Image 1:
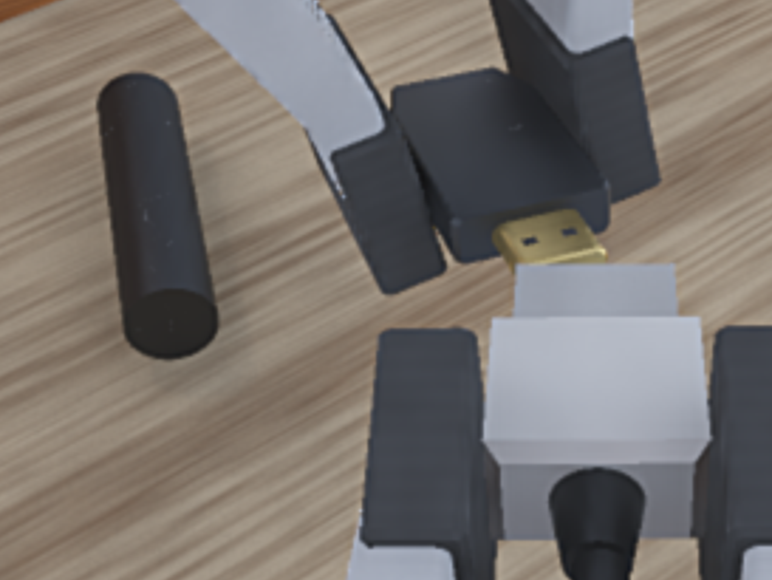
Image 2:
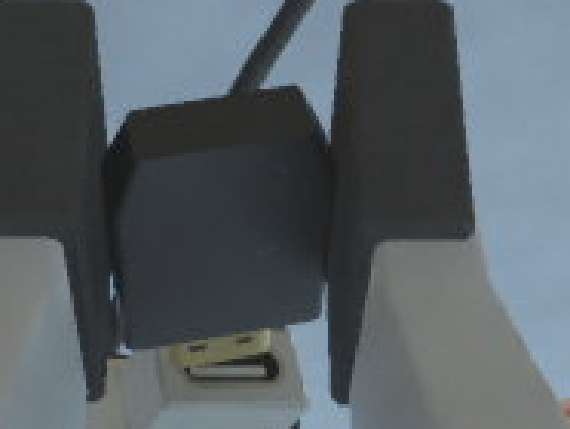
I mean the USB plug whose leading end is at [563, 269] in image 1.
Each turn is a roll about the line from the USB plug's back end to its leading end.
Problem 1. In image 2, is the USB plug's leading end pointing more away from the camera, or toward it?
away
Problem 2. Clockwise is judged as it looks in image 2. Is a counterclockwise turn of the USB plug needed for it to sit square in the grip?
no
